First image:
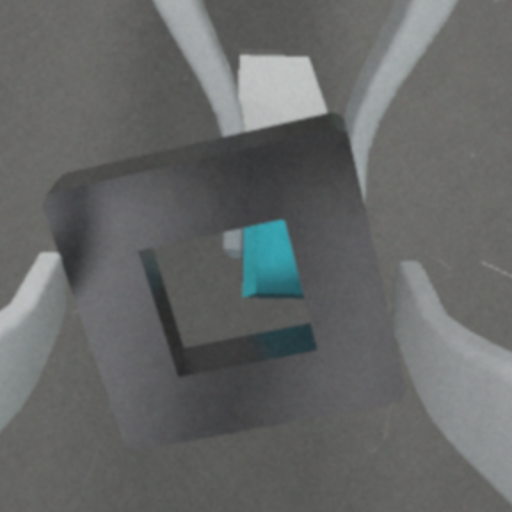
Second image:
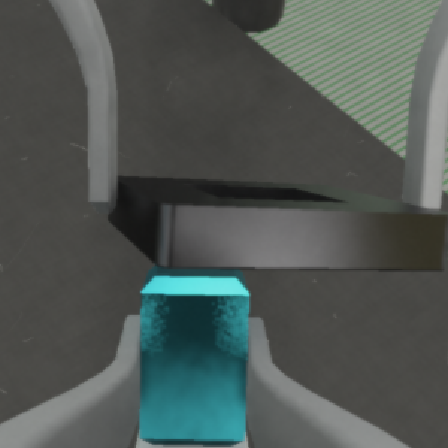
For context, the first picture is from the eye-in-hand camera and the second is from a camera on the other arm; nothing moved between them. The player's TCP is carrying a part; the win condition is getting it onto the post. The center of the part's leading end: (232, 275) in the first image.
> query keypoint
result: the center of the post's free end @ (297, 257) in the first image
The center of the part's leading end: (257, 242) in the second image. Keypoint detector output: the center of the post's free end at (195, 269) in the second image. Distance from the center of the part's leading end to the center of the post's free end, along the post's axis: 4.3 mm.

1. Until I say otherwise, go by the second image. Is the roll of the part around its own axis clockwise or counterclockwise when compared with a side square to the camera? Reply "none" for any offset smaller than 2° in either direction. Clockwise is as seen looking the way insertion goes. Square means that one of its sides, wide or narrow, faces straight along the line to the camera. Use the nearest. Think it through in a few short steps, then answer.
Across its leading end, its midline runs from (126, 240) to (376, 245)
Square to the camera, that would run from (127, 232) to (392, 253)
So it's rolled about 21° counterclockwise
Final answer: Counterclockwise
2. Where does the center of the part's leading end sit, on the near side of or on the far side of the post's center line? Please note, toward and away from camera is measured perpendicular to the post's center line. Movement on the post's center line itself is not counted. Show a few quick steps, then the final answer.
The second image: leading end at (257, 242), post at (195, 269)
The first image: leading end at (232, 275), post at (297, 257)
Let g be the gap along the axis, d the offset away from the second image's camera, and s the offset to the right in the second image
s ≈ 9.6 mm
In the second image it looks 4.4 mm out along the axis: 0.98 g + 0.2 d - 0.01 s = 4.4
In the first image it looks 1.2 mm out along the axis: 0.44 g + 0.88 d - 0.2 s = 1.2
Solving: g = 4.3 mm, d = 1.4 mm
Final answer: Far side
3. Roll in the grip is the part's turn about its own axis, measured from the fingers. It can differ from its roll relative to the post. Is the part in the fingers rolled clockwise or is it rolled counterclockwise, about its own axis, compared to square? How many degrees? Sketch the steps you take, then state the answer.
Across its leading end, its midline runs from (126, 240) to (376, 245)
Square in the fingers, that would run from (125, 234) to (389, 251)
So it's rolled about 16° counterclockwise
Final answer: Counterclockwise, 16°
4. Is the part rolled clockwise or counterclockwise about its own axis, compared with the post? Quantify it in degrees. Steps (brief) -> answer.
Across its leading end, its midline runs from (126, 240) to (376, 245)
Matched to the post, that would run from (125, 234) to (389, 251)
So it's rolled about 16° counterclockwise
Final answer: Counterclockwise, 16°
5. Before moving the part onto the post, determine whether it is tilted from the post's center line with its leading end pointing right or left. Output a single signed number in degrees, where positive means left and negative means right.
3
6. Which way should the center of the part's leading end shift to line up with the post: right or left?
Left
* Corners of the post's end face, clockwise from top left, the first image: (258, 219), (339, 221), (334, 294), (255, 292)
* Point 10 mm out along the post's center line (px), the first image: (301, 289)
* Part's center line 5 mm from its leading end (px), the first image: (230, 291)
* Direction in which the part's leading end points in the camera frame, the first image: [0.05, -0.32, 0.94]
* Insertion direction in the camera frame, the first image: [0.01, -0.32, 0.95]
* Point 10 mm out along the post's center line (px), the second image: (196, 206)
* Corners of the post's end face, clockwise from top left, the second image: (159, 261), (232, 263), (235, 278), (155, 277)
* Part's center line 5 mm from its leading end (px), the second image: (260, 211)
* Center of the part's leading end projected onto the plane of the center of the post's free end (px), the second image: (256, 269)
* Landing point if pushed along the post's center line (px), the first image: (232, 262)
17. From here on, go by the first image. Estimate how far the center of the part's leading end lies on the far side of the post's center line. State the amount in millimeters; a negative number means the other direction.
0.0
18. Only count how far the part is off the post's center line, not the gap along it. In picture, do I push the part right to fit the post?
Yes
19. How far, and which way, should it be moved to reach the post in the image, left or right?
9.7 mm right
